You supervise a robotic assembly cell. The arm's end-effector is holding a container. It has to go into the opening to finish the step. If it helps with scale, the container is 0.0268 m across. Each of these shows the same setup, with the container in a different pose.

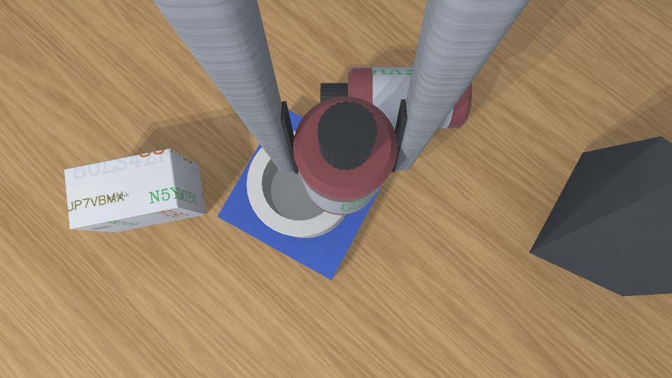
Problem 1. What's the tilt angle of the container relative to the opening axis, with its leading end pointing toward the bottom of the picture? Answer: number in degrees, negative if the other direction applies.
+0.2
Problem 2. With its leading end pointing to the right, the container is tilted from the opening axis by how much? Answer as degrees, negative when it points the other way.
-1.9
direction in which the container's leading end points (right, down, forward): [-0.01, 0.15, 0.99]

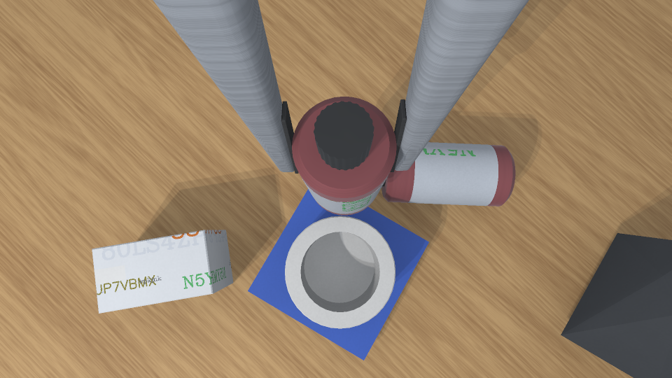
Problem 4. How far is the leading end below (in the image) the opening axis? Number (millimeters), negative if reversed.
-34
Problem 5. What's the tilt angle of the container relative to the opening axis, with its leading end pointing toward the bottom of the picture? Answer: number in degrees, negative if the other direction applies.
+3.0
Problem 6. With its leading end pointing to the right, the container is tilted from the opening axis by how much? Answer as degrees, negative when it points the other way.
+2.0
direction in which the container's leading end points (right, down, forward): [0.02, 0.15, 0.99]

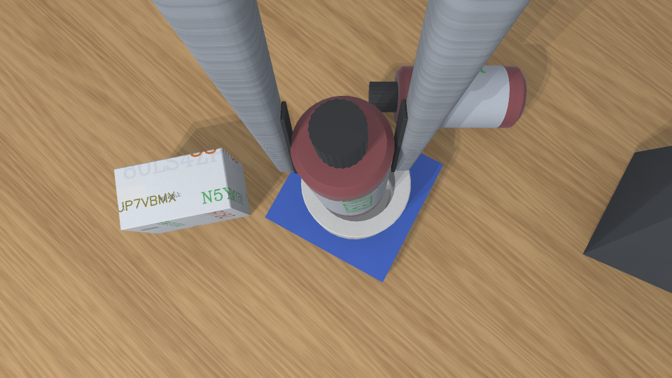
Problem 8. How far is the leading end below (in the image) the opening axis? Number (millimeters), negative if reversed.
0
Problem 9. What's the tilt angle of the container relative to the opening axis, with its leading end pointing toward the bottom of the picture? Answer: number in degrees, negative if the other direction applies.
+1.2
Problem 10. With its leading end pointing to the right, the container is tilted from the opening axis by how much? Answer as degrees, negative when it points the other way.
+3.3
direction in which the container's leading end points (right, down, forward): [0.08, 0.17, 0.98]

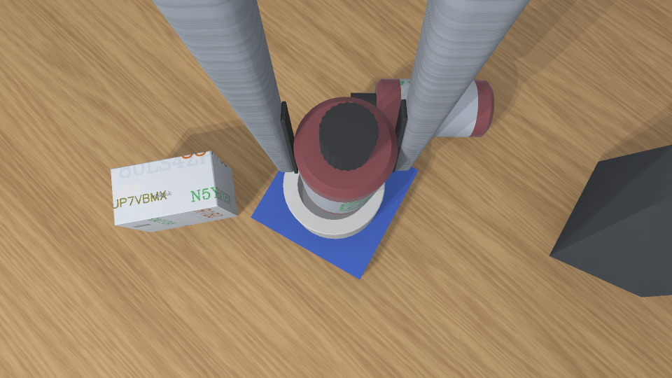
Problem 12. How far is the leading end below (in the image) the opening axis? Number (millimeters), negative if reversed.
+1
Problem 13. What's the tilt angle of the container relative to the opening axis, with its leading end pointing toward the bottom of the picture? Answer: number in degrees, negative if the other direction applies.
-3.0
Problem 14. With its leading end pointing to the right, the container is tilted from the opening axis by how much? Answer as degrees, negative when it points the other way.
-2.7
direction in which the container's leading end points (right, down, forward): [-0.02, 0.15, 0.99]

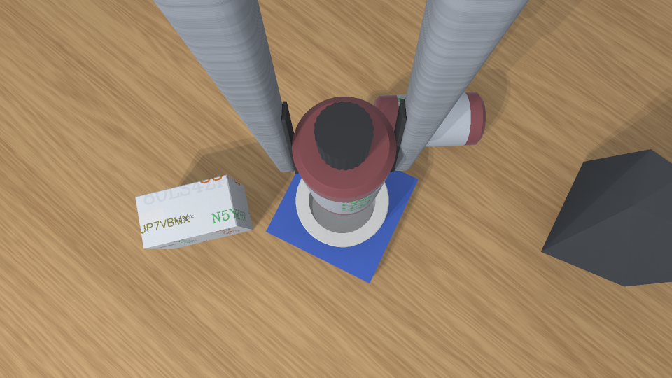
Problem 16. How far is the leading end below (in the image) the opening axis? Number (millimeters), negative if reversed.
-4
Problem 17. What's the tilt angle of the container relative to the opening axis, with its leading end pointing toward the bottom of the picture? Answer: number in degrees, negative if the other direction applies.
0.0
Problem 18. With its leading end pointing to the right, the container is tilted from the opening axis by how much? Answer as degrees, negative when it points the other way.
0.0
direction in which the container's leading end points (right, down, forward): [0.02, 0.15, 0.99]
